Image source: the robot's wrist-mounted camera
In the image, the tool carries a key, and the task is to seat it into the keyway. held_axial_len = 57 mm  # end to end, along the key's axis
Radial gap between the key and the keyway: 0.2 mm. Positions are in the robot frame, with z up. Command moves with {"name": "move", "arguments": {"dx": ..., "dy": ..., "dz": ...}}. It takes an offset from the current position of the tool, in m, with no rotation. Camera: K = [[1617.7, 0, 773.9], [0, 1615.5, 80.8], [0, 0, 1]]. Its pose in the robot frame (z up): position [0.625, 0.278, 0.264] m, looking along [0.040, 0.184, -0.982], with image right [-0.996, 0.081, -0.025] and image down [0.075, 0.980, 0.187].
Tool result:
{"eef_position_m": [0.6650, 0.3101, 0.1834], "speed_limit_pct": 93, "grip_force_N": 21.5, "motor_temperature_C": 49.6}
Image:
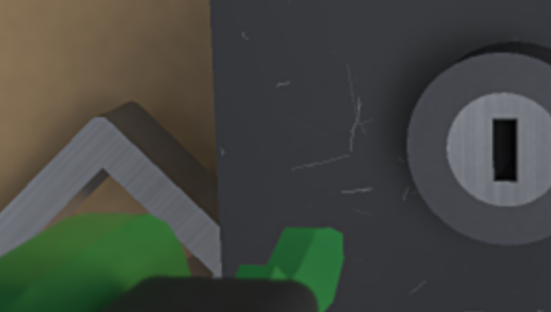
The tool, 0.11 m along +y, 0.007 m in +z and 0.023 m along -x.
{"name": "move", "arguments": {"dx": -0.0230, "dy": 0.1100, "dz": 0.0070}}
